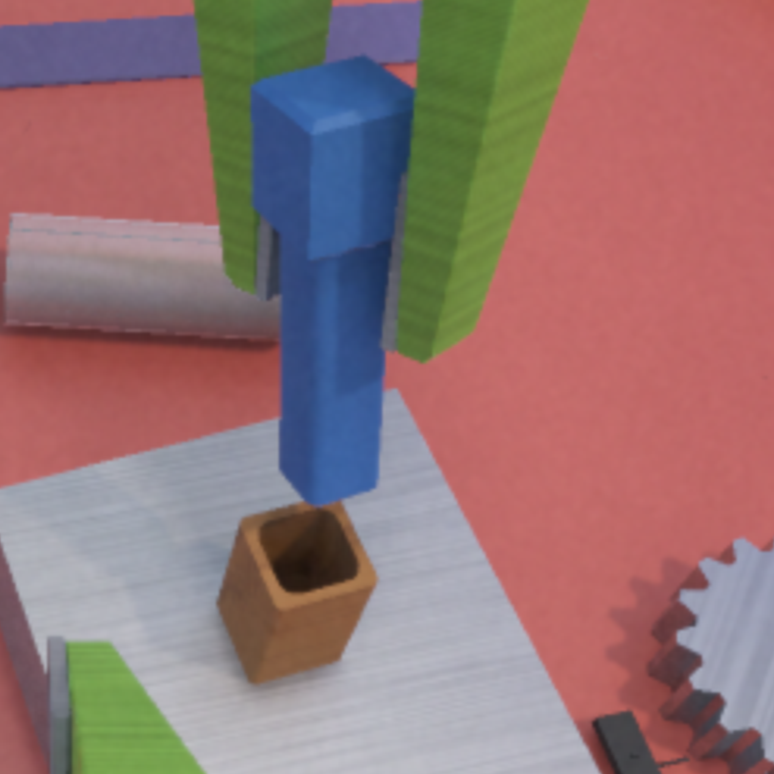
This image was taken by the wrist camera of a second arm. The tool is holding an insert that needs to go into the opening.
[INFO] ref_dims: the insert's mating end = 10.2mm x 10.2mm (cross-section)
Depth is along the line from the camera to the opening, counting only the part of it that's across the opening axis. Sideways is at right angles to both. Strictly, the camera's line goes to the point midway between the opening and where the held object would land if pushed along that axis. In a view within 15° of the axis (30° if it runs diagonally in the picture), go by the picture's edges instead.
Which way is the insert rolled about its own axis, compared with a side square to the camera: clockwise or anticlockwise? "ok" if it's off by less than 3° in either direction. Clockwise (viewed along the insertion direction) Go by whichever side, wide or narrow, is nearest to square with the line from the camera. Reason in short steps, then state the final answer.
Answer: Across its tip, its midline runs from (295, 488) to (360, 468)
Square to the camera, that would run from (291, 477) to (365, 479)
So it's rolled about 29° anticlockwise
=> anticlockwise

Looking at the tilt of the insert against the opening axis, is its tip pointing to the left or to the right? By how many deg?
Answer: right, 14°

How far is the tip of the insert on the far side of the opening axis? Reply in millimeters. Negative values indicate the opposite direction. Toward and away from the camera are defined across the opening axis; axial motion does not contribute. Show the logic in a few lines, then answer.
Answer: Tip at (327, 478), opening at (308, 550)
Gap along the axis ≈ 11.3 mm
Pushed straight in, it lands at (311, 522)
Its miss has a component of 27.8 px further from the camera
Scale that way ≈ 6.33 px/mm
Offset = 27.8 / 6.33 = 4.4 mm
=> +4.4

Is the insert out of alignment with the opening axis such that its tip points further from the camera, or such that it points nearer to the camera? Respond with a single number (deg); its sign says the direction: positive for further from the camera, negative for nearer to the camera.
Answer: -17

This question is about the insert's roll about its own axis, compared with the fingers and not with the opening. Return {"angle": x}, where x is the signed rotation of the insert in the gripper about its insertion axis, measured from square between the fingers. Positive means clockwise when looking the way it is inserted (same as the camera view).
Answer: {"angle": 24}

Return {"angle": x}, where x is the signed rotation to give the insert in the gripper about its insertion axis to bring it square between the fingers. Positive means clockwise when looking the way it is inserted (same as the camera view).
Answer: {"angle": -24}

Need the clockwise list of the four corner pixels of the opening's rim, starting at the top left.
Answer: (252, 525), (331, 504), (365, 576), (284, 598)

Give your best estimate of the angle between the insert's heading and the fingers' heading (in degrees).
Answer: 5°

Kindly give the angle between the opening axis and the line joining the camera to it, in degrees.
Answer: 31°

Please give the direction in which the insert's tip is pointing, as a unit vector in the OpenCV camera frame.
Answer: [0.10, 0.78, 0.62]

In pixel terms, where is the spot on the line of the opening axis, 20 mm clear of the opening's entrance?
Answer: (338, 471)

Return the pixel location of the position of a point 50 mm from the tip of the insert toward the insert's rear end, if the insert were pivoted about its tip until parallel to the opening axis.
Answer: (425, 215)
